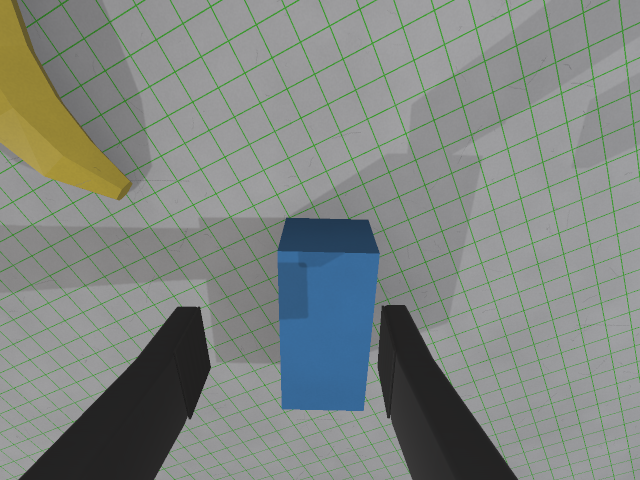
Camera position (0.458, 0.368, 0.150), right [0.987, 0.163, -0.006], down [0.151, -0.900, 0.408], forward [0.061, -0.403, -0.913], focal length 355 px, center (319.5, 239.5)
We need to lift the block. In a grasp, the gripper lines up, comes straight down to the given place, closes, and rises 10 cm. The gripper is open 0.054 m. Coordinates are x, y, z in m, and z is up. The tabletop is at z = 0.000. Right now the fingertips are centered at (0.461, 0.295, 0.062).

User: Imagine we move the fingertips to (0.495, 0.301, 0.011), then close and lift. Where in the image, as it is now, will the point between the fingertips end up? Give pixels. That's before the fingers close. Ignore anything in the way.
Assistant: (380, 260)

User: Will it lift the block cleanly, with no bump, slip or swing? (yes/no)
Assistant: no

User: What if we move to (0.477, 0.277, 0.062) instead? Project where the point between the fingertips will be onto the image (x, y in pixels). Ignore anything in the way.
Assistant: (333, 384)

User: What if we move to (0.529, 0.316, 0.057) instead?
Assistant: (520, 302)
